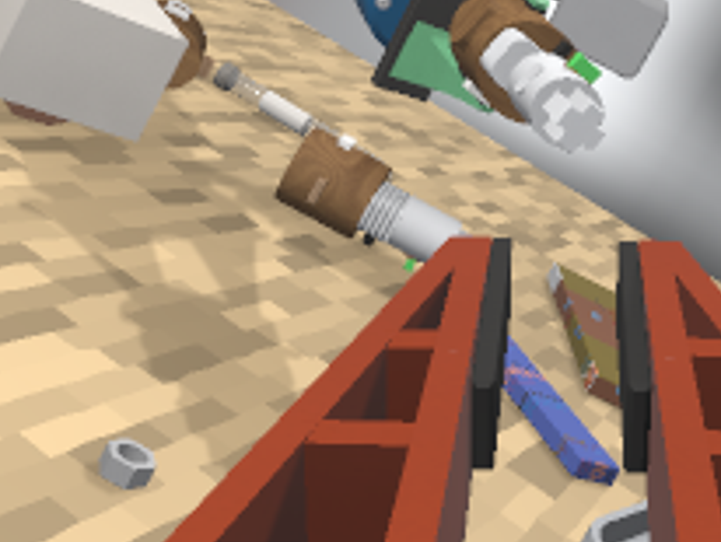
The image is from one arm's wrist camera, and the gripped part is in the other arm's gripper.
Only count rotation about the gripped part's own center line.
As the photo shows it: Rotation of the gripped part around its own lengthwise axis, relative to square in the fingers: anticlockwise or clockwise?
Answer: Clockwise
